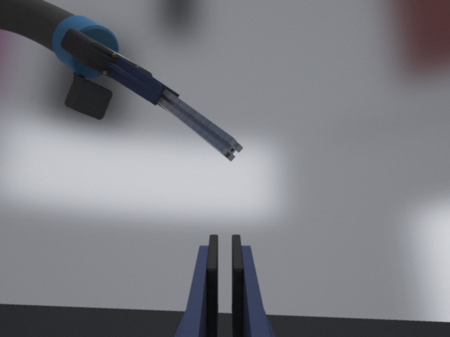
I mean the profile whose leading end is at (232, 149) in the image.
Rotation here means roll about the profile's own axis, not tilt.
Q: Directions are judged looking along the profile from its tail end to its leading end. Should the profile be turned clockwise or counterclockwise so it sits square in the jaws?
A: clockwise
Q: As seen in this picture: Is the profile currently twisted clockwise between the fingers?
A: yes
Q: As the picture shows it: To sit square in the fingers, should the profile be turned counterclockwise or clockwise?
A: counterclockwise
